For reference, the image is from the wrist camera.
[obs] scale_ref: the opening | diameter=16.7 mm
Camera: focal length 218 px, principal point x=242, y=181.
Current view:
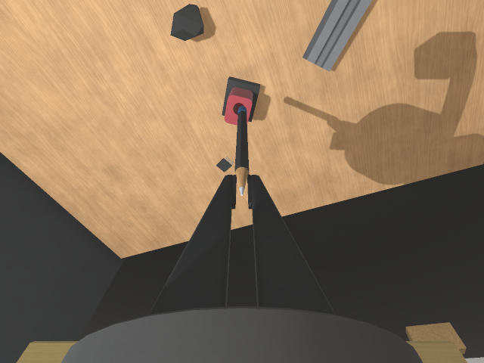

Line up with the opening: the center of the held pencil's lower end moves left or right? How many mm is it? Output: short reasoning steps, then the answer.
Leading end at x=242, y=110, opening at x=239, y=109
Gap along the axis ≈ 74.5 mm
Pushed straight in, it lands at x=245, y=93
Its miss has a component of 6.5 px right
Scale that way ≈ 0.74 px/mm
Offset = 6.5 / 0.74 = 8.8 mm
So: Left, 8.8 mm
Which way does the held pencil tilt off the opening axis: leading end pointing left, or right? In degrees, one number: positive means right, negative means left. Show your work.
Leading end at x=242, y=110
50 mm back along its center line: x=242, y=128
If it were straight, that would be at x=239, y=127
The difference has a component of 3.3 px right
At about 1.17 px/mm, that's 3.3 / 1.17 = 2.8 mm
Its rear end leans asin(2.8 / 50) = 3° that way, so its leading end points left
So: -3
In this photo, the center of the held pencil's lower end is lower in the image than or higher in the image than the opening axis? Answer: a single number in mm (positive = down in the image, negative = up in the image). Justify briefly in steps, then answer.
Leading end at x=242, y=110, opening at x=239, y=109
Gap along the axis ≈ 74.5 mm
Pushed straight in, it lands at x=245, y=93
Its miss has a component of 15.7 px up in the image
Scale that way ≈ 0.76 px/mm
Offset = 15.7 / 0.76 = 20.7 mm
So: -20.7
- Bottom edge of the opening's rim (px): x=239, y=115
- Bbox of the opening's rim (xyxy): [233, 102, 245, 115]
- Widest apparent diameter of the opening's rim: 12 px
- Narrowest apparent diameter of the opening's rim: 12 px
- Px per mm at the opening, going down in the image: 0.7
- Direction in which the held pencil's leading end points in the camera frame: [0.00, -0.58, 0.82]
